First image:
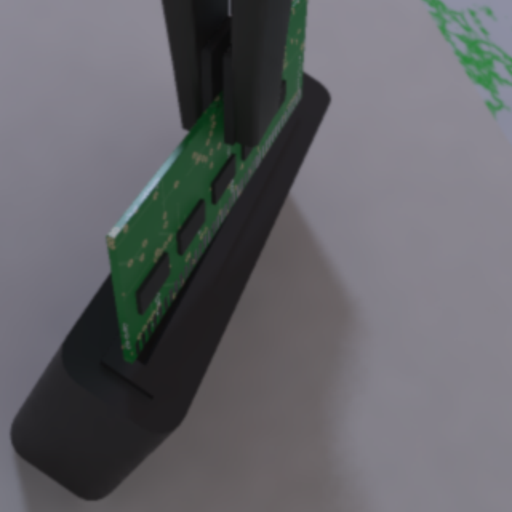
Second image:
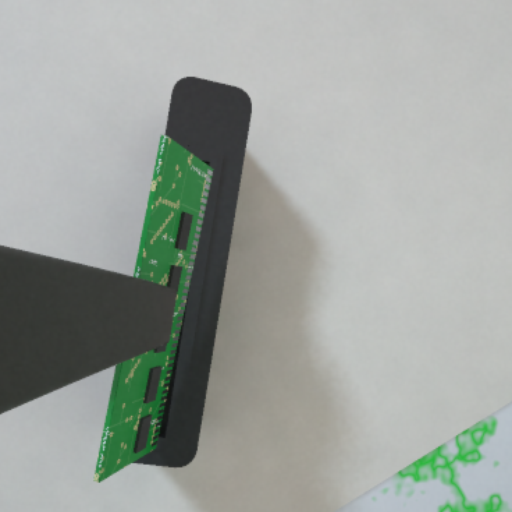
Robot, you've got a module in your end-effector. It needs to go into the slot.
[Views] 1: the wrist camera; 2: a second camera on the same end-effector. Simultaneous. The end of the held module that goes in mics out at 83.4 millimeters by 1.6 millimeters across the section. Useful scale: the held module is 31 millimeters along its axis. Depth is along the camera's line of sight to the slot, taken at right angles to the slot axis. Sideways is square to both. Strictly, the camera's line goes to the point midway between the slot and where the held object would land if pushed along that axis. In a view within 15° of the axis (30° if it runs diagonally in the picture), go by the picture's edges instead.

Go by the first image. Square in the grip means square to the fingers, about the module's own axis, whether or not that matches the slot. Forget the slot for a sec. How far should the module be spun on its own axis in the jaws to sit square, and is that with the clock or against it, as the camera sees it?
3 degrees against the clock

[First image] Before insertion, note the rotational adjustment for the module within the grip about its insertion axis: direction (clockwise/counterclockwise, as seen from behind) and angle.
Counterclockwise, 3°

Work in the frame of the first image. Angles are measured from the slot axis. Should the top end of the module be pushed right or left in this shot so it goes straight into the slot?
Right.

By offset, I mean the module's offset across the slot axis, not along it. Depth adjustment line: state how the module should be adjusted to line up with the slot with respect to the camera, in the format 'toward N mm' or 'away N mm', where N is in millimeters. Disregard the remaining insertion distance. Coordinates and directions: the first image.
away 4 mm

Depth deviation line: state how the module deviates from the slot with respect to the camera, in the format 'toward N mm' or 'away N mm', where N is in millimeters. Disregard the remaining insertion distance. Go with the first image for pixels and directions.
toward 4 mm

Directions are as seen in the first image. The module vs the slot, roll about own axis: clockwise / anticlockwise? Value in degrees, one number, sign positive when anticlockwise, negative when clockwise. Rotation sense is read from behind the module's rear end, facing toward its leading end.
-3

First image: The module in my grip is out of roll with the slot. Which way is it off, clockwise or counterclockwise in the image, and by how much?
Clockwise, by 3°.
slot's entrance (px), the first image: [223, 209]
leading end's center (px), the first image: [230, 203]
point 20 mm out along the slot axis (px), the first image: [264, 154]
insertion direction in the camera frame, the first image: [-0.43, 0.67, 0.61]
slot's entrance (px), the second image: [182, 299]
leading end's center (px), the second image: [181, 311]
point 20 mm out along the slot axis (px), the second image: [186, 298]
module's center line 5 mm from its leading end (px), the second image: [174, 312]
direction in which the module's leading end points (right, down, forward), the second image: [0.30, -0.03, 0.95]
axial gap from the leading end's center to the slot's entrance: 6 mm
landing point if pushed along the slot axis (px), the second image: [180, 311]
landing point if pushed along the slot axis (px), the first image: [217, 220]
